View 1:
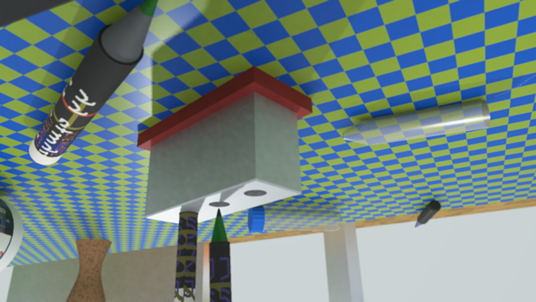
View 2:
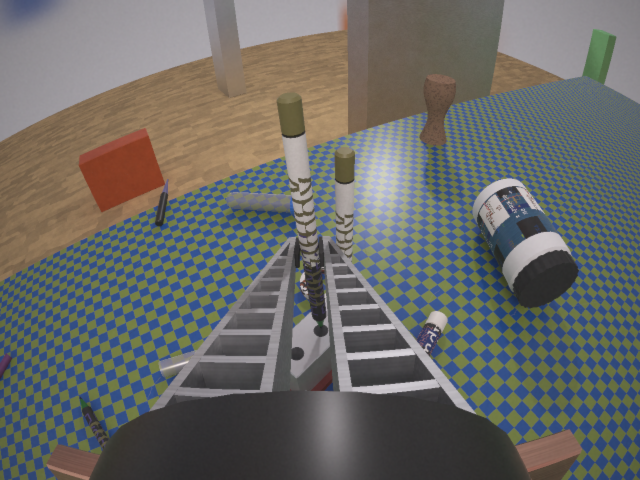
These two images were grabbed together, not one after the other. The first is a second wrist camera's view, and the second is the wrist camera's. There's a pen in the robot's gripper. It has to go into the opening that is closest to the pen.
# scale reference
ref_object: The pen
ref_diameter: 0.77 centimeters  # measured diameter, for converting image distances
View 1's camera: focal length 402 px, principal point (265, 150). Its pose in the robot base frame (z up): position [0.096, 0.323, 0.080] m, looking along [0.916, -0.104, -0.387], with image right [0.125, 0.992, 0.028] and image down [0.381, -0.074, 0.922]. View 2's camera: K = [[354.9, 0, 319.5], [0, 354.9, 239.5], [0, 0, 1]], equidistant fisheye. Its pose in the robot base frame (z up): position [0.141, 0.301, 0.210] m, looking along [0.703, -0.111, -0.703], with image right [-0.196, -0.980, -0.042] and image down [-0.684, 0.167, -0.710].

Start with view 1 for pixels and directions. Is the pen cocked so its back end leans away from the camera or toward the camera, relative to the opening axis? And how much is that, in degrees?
0°
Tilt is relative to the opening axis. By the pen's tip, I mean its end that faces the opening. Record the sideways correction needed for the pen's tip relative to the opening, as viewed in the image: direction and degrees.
Right, 2°
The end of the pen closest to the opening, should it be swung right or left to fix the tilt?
It should be swung right.
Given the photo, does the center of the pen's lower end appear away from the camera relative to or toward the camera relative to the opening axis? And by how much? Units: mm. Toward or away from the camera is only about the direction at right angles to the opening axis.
0.8 mm away
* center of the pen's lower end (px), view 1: (218, 208)
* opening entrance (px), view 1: (219, 204)
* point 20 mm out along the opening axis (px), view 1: (218, 258)
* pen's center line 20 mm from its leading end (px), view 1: (219, 262)
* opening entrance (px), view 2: (320, 330)
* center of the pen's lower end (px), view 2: (321, 327)
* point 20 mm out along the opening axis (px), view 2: (319, 310)
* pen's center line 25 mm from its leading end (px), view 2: (317, 302)
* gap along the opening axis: 1.4 mm
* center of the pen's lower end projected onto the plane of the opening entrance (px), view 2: (321, 329)
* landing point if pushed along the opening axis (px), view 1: (218, 204)
